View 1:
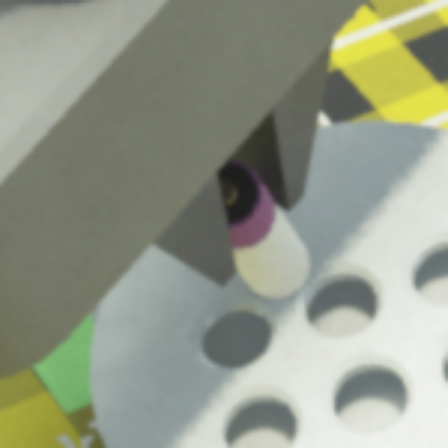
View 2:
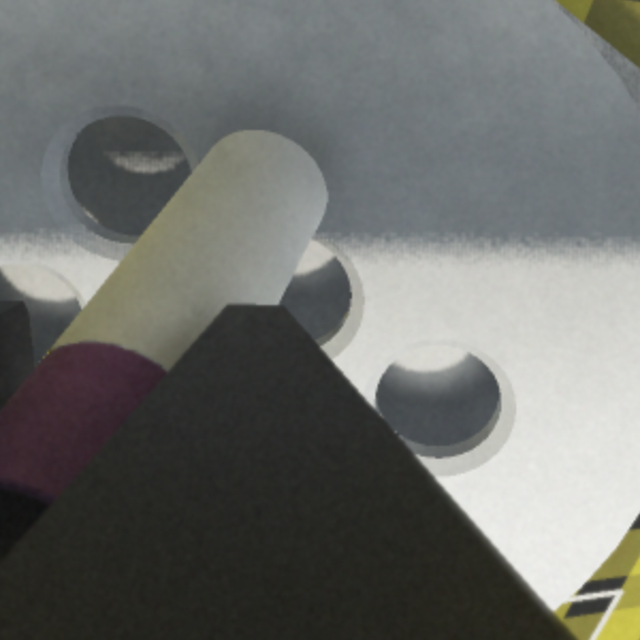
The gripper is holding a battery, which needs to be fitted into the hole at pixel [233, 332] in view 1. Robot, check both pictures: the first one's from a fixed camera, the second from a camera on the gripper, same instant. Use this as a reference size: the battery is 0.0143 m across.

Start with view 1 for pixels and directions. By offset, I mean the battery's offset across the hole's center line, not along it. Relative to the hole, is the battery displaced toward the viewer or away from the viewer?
Away from the viewer
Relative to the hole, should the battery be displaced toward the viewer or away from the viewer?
Toward the viewer
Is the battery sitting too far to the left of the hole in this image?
No
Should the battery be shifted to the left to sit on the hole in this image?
Yes
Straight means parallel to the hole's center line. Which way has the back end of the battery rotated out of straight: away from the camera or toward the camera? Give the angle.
Toward the camera, 16°
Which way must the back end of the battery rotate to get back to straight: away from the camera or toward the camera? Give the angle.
Away from the camera, 16°
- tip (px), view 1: [276, 265]
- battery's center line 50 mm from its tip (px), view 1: [224, 194]
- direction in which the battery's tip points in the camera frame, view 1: [0.41, 0.39, 0.83]
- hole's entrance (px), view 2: [122, 185]
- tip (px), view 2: [265, 186]
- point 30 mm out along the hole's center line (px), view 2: [19, 294]
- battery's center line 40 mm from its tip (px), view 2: [94, 450]
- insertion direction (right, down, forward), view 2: [0.03, -0.27, 0.96]
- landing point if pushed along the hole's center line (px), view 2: [268, 178]
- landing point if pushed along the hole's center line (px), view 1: [279, 273]
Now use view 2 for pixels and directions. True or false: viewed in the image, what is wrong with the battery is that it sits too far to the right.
True
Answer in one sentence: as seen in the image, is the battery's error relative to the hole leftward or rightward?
Its error is rightward.
